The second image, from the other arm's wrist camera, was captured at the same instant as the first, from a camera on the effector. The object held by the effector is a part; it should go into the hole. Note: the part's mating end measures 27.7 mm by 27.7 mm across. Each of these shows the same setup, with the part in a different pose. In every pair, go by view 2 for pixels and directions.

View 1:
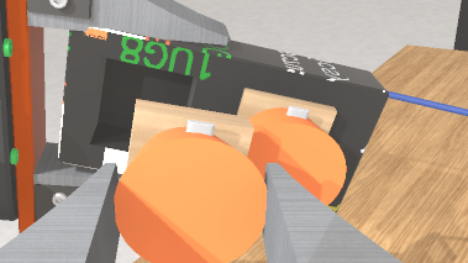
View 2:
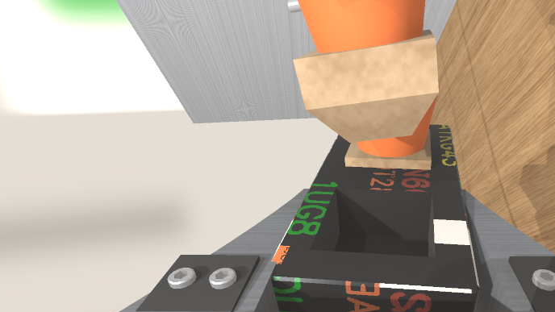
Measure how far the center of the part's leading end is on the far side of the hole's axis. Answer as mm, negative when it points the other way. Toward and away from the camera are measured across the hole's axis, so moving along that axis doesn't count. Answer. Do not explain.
+12.1
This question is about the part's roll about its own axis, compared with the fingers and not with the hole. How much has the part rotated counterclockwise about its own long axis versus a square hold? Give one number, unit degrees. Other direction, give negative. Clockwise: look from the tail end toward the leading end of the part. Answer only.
-11
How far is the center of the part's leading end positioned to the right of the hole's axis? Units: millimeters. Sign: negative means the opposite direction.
+1.3

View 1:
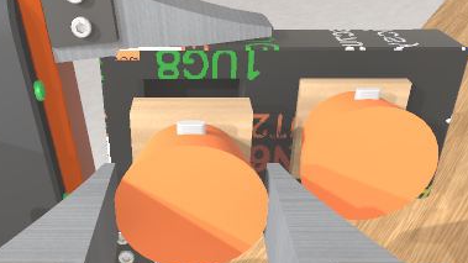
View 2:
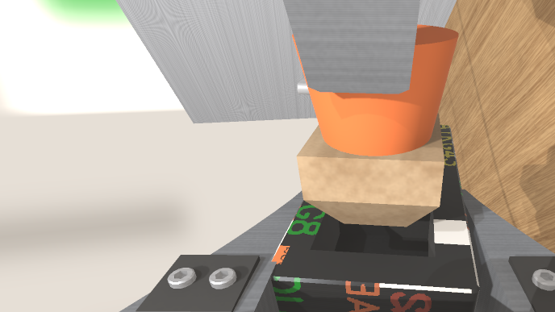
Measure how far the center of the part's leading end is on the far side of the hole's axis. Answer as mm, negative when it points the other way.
0.0
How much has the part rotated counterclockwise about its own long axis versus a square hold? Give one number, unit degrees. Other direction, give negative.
0
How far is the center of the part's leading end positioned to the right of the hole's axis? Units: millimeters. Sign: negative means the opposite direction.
0.0

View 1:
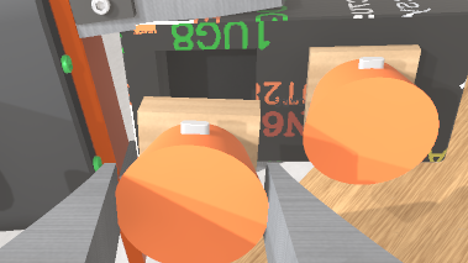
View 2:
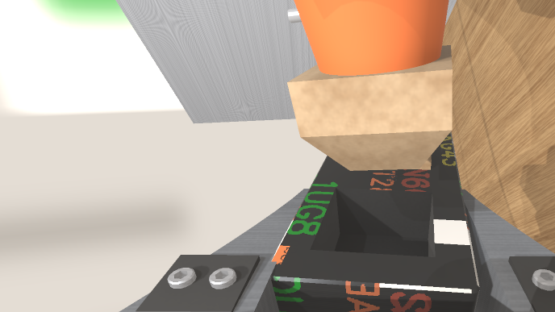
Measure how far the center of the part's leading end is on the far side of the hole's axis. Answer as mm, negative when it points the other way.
0.0
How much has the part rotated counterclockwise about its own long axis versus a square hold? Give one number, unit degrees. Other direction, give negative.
0
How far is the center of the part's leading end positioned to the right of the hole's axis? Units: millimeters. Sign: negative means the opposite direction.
+2.6

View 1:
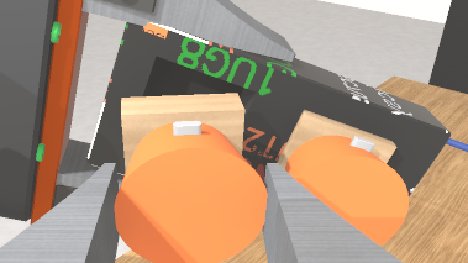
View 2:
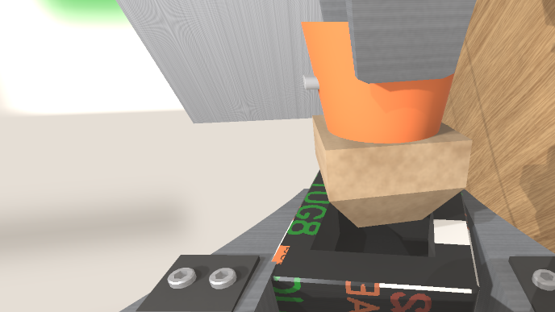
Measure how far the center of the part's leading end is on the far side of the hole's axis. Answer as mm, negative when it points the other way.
-2.9
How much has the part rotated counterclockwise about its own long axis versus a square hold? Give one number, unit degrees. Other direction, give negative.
0
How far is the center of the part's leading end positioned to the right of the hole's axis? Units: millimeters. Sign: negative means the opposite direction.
+1.0
